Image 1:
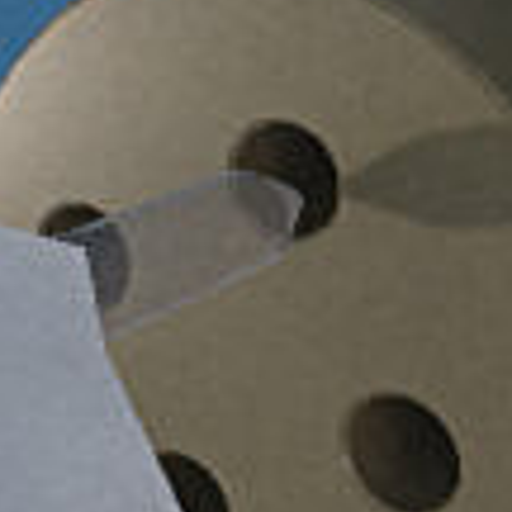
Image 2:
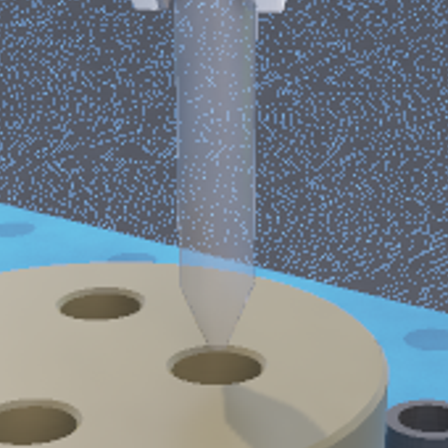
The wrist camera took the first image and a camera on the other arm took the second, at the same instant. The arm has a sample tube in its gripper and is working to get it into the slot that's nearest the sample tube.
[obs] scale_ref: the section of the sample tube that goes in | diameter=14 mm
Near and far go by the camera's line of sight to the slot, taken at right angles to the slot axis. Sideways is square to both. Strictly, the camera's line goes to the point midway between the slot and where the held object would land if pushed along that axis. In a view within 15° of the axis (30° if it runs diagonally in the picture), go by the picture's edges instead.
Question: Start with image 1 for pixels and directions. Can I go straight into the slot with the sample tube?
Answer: Not yet. Move the sample tube 2.8 mm up in the image and 3.8 mm away from the camera. Then guide it straight in.
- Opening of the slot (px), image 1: (283,182)
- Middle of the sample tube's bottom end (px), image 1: (291,199)
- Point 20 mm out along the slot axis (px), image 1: (211,211)
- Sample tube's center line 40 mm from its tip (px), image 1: (133,266)
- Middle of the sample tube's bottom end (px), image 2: (217,346)
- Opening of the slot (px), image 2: (216,364)
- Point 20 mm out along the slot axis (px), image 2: (216,267)
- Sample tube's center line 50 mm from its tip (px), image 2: (215,82)
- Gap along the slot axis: 5.7 mm
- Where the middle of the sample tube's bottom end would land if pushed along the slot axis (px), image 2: (217,374)
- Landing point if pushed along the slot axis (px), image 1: (311,191)
